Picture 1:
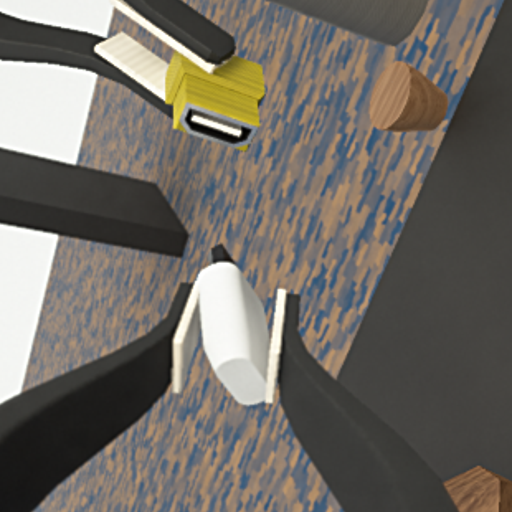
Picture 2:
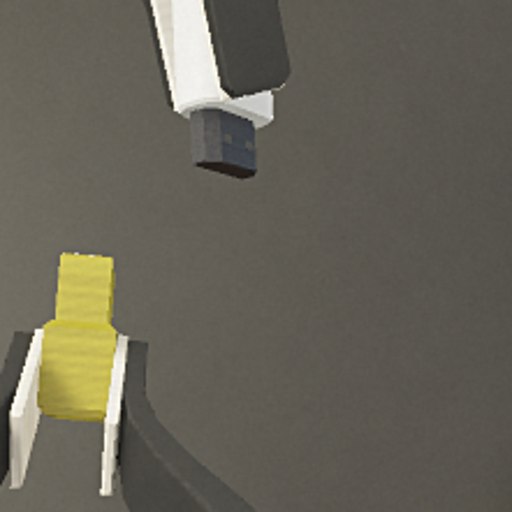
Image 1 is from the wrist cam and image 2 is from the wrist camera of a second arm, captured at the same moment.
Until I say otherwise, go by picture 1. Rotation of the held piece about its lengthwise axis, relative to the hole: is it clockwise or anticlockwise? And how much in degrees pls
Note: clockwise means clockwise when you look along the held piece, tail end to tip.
40.7° clockwise

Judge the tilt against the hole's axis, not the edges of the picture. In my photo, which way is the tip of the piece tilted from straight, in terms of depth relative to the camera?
Away from the camera

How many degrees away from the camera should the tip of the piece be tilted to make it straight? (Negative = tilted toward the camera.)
-6.3°

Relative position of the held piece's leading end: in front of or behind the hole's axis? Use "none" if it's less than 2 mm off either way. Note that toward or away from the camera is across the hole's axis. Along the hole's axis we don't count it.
Behind

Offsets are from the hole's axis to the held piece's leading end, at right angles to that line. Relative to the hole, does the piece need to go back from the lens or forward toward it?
Forward toward the lens, 23.6 mm.

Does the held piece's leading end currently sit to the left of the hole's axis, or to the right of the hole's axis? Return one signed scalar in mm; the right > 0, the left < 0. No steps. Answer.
0.5

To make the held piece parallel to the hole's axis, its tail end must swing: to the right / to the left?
Left

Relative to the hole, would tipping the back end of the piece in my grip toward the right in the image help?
No
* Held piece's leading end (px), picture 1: [227, 267]
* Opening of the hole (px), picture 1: [216, 128]
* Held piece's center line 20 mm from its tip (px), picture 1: [236, 328]
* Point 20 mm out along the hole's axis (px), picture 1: [220, 187]
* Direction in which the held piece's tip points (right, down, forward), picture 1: [-0.13, -0.70, 0.70]
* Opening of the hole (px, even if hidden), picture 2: [89, 265]
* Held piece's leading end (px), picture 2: [228, 170]
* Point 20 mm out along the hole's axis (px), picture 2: [99, 139]
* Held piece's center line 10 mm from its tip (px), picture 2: [225, 111]
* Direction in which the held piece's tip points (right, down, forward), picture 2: [0.04, 1.00, -0.08]
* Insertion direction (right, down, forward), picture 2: [-0.08, 0.99, -0.07]
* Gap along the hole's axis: 19.5 mm
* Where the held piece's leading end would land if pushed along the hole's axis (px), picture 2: [220, 286]
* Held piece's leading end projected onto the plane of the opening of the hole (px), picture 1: [223, 210]

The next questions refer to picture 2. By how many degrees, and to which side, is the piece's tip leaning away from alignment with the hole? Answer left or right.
7.1 degrees, right

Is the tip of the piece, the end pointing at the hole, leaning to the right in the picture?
Yes
